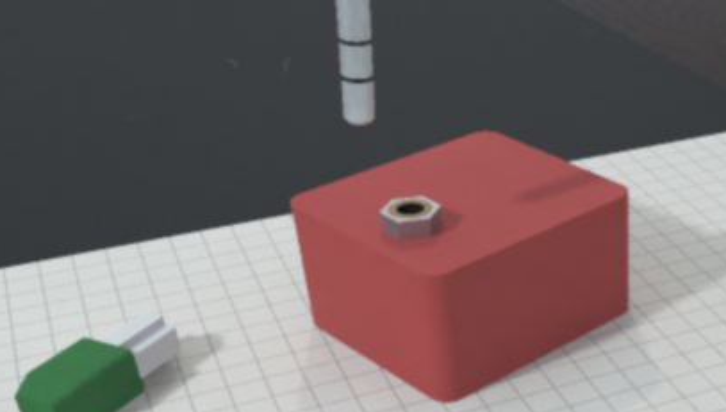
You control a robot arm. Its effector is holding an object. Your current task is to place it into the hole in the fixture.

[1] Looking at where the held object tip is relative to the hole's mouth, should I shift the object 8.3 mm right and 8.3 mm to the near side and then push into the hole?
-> Not yet. That move goes the wrong way. Tilt the object's top 5 degrees left, pivoting on its tip. Move the object 8.3 mm right and 8.3 mm to the far side. Then guide it straight in.
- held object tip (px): (359, 121)
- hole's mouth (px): (410, 208)
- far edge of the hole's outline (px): (409, 202)
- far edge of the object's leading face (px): (359, 117)
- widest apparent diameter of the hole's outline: 29 px
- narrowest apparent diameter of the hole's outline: 12 px
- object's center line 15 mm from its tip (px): (355, 49)
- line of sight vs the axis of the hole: 65 degrees
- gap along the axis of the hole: 24.8 mm
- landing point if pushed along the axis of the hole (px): (375, 228)
